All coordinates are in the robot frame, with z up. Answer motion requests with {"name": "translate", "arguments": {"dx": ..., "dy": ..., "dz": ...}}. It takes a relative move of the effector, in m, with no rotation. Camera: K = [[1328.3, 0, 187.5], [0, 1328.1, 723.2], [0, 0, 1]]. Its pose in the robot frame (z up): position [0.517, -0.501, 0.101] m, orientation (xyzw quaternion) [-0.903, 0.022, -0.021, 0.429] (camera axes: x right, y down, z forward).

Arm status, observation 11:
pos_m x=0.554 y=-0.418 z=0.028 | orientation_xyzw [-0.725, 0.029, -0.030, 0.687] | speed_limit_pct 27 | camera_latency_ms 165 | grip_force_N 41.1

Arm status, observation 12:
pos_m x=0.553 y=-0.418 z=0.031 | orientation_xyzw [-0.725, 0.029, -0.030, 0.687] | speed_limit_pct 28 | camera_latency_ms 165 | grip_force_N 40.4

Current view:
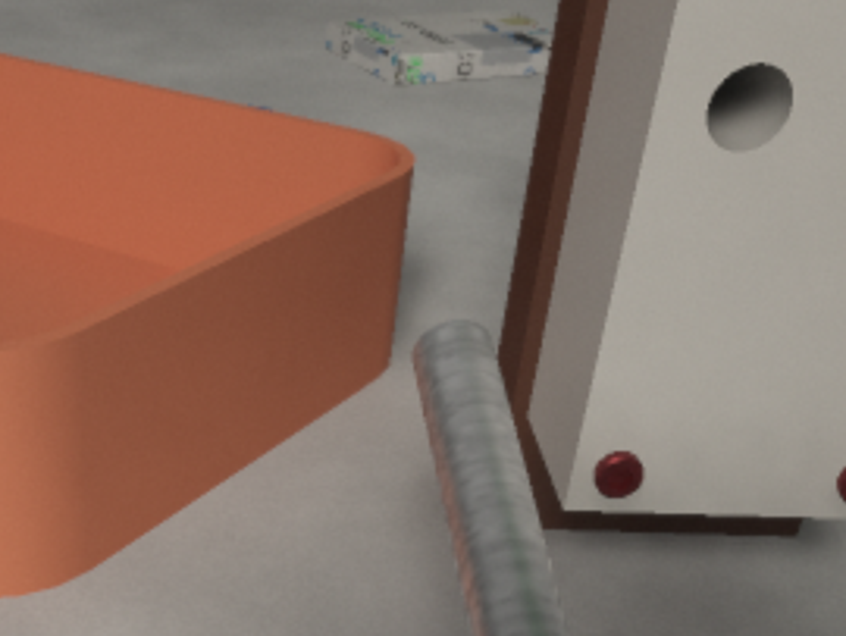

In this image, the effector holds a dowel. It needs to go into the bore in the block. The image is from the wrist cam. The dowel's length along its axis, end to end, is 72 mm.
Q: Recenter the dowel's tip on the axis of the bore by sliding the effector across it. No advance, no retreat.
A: {"name": "translate", "arguments": {"dx": 0.029, "dy": -0.002, "dz": 0.020}}
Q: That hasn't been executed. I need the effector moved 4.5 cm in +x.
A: {"name": "translate", "arguments": {"dx": 0.045, "dy": 0.000, "dz": 0.000}}
